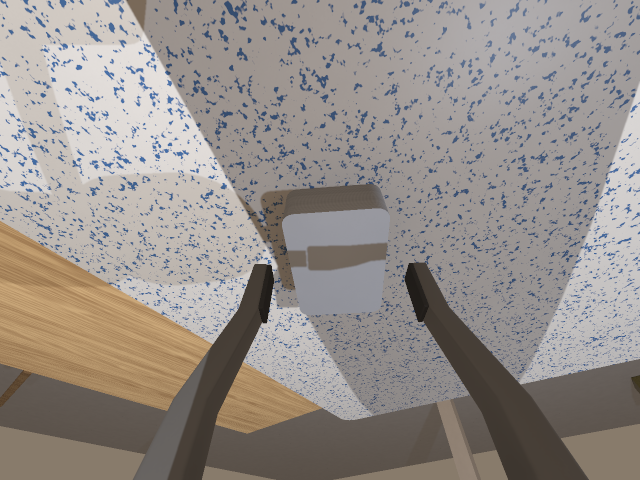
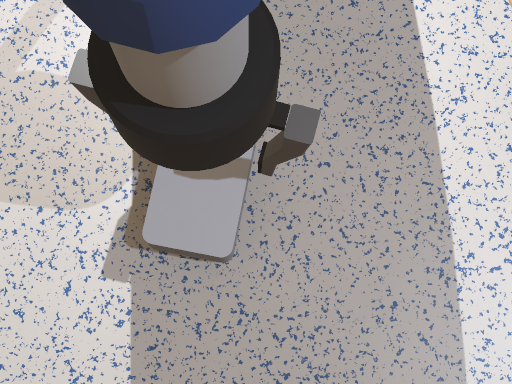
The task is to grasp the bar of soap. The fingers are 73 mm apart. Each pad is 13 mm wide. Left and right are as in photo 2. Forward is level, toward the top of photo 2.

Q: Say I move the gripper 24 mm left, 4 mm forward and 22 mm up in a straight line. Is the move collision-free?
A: Yes
